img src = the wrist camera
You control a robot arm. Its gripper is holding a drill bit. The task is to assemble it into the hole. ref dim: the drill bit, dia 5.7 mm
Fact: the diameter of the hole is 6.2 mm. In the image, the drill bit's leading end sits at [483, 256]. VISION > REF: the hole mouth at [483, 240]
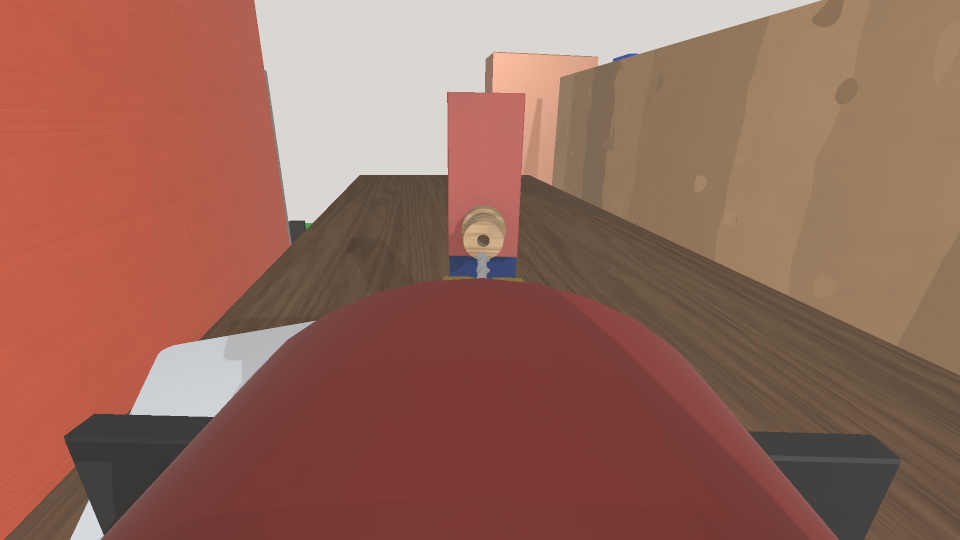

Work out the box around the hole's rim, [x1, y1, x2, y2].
[476, 234, 489, 246]
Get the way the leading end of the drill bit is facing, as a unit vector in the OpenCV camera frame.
[0.02, -0.34, 0.94]
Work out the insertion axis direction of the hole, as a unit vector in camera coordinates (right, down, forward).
[0.02, -0.34, 0.94]
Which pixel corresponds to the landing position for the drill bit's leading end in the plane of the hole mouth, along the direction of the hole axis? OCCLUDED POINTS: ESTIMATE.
[483, 250]
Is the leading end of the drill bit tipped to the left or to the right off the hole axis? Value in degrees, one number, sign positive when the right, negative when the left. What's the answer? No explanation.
0
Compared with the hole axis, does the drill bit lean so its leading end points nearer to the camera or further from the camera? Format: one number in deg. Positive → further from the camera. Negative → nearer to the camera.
0
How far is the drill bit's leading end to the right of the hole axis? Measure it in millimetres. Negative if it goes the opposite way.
+0.4
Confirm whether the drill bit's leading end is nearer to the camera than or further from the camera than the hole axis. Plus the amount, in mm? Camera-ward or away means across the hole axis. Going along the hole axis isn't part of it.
Further, 5.0 mm
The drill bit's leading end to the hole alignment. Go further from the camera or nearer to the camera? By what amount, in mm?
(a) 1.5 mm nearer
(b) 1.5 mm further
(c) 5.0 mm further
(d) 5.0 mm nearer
d
